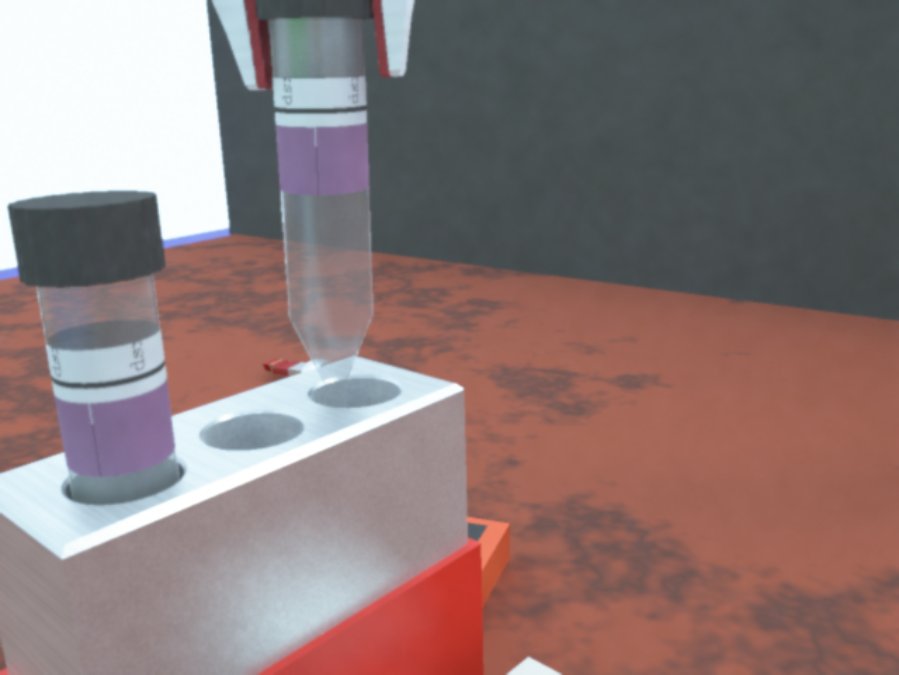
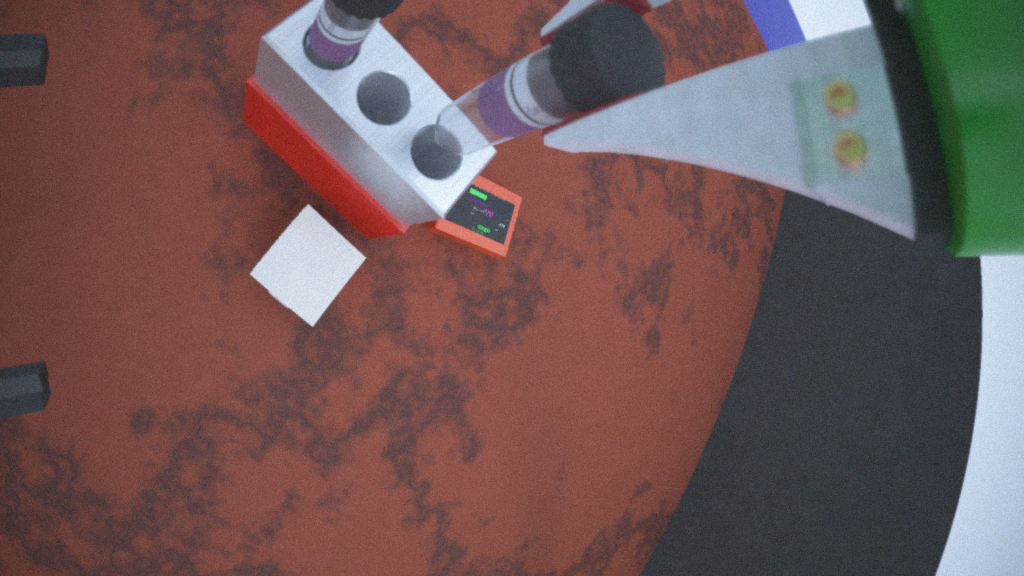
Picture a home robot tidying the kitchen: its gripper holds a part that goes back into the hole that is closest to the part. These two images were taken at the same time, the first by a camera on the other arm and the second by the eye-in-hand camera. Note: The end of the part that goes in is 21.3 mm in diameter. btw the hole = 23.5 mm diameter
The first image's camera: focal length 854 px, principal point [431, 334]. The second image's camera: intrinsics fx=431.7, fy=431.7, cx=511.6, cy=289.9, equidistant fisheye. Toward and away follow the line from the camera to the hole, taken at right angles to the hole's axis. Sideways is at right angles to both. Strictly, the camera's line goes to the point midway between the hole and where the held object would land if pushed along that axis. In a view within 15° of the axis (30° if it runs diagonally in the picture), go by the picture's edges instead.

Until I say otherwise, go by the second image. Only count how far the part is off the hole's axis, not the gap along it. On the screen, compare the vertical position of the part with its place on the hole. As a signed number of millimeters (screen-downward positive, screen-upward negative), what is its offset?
-4.3 mm

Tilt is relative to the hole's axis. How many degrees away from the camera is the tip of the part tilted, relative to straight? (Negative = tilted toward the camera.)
3°

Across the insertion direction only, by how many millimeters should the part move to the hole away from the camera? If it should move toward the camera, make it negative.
-3.4 mm

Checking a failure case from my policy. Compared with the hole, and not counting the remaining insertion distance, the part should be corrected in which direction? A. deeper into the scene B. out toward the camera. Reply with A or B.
B
